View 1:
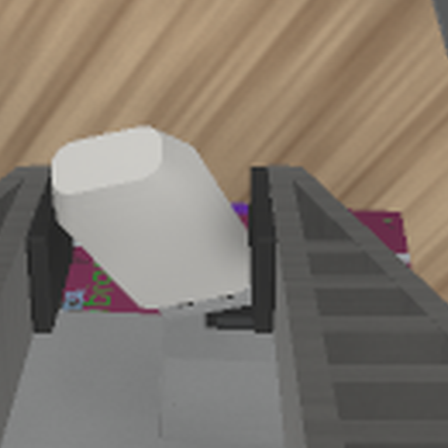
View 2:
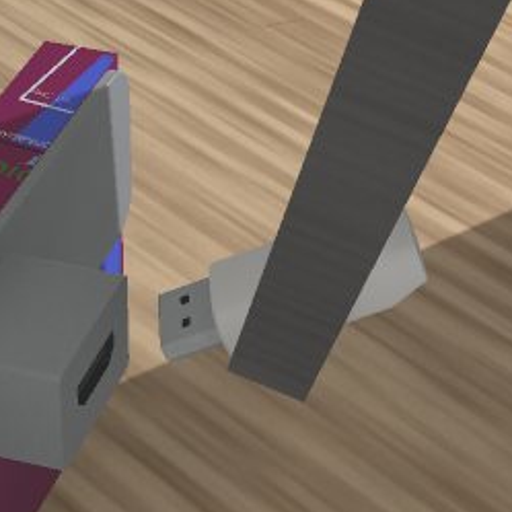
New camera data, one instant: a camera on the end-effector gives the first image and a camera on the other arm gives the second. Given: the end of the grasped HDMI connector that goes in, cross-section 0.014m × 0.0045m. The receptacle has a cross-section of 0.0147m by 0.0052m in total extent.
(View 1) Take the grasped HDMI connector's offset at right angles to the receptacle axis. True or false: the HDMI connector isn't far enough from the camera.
True

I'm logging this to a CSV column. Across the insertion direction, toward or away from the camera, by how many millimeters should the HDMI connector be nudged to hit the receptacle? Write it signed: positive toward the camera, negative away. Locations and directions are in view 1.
-5.1

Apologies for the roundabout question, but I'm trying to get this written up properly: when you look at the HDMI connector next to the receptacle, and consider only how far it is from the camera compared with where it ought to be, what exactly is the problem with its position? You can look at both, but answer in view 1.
It's too close to the camera

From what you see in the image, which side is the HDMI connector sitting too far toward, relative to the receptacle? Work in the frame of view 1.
The left

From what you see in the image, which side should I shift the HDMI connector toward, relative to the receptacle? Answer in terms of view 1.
The right

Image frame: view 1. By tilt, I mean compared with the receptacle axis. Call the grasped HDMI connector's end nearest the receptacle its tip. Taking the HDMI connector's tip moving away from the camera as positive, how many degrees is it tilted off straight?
24°

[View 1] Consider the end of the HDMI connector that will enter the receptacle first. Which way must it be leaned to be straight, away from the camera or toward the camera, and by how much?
Toward the camera, 24°

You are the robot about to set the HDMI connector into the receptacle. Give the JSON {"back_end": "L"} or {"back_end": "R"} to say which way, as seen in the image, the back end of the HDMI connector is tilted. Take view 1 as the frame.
{"back_end": "L"}
